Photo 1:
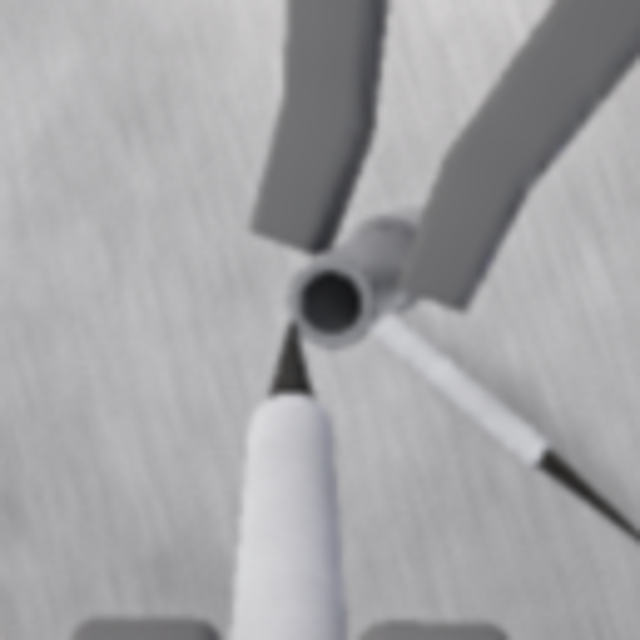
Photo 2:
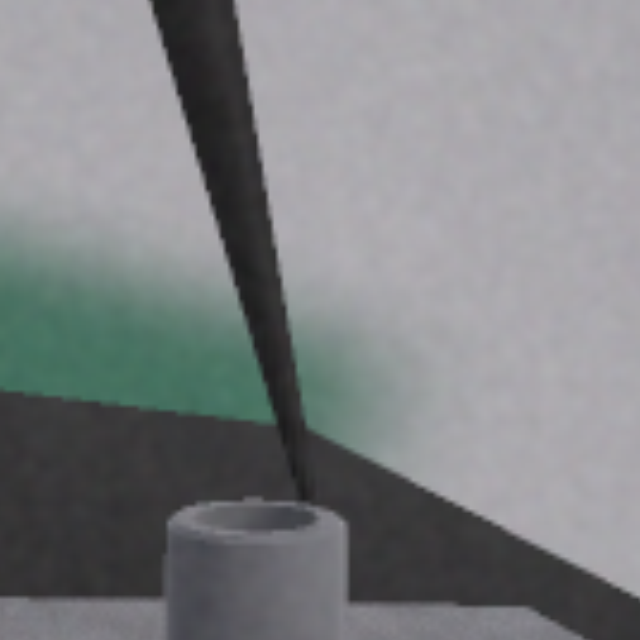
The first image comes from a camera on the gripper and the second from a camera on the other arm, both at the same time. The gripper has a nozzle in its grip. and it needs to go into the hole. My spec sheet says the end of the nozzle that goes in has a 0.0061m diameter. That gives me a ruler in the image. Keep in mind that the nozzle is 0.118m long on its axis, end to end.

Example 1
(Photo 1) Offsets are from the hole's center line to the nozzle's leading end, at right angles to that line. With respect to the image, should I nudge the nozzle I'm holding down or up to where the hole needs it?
up
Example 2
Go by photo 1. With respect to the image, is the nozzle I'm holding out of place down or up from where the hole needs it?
down
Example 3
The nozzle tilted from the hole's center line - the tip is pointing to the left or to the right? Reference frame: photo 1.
left
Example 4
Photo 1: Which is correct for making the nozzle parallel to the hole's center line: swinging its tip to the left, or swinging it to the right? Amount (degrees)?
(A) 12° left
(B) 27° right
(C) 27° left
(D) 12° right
D
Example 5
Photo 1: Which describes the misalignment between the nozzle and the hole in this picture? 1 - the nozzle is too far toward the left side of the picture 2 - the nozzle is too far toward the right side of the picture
1
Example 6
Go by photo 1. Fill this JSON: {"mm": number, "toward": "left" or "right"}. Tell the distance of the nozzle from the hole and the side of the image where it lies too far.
{"mm": 4.7, "toward": "left"}
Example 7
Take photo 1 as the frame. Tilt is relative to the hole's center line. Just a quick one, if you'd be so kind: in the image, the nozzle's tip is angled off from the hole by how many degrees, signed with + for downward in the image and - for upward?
-6°
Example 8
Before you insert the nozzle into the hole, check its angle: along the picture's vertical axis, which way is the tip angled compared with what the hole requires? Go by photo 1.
Up
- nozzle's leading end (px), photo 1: (292, 326)
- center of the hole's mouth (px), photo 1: (330, 303)
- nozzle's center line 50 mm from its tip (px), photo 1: (291, 470)
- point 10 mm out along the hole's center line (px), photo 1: (314, 314)
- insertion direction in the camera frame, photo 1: [0.24, -0.13, 0.96]
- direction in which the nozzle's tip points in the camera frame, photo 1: [0.03, -0.24, 0.97]
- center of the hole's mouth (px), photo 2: (256, 517)
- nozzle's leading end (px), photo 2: (308, 499)
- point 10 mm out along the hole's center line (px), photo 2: (257, 357)
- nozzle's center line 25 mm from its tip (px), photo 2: (221, 122)
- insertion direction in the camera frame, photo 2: [-0.01, 1.00, 0.10]
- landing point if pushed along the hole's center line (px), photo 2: (308, 503)
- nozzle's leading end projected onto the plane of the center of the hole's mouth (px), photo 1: (292, 326)
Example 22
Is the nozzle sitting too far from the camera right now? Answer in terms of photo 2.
Yes
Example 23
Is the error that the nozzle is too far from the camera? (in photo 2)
Yes
